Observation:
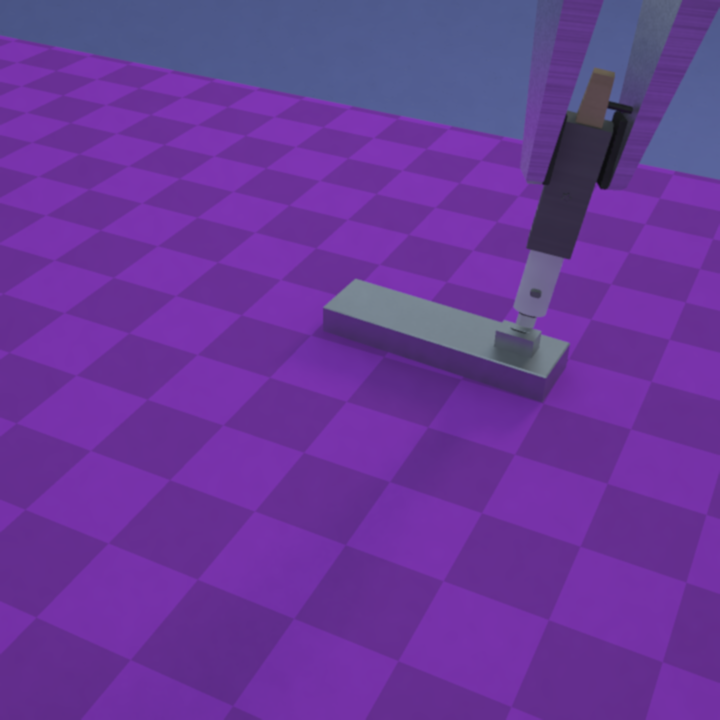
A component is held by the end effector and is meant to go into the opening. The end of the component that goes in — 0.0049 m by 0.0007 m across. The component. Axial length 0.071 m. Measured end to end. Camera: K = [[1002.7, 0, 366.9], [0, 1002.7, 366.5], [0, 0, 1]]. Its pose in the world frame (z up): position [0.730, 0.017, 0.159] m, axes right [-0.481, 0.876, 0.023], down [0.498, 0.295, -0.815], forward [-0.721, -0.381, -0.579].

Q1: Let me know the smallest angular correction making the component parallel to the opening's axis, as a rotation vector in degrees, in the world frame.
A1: [8, 2, 0]
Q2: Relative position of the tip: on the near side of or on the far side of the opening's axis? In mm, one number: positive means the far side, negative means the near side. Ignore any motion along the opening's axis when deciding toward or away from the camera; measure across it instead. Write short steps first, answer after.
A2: Tip at (524, 326), opening at (518, 330)
Gap along the axis ≈ 0.4 mm
Pushed straight in, it lands at (524, 327)
Its miss has a component of 3.9 px to the far side
Scale that way ≈ 2.02 px/mm
Offset = 3.9 / 2.02 = 1.9 mm
So: 1.9
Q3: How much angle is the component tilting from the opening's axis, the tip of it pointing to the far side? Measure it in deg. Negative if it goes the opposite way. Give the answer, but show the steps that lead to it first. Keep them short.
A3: If it were straight, the component would be seen about 58° from end-on
It's seen about 57° from end-on
Its top leans 58 - 57 = 1° to the near side, so its tip points to the far side
So: 1
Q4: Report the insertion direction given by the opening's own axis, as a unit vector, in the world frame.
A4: [0.00, 0.00, -1.00]
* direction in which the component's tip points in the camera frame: [-0.16, 0.78, 0.60]
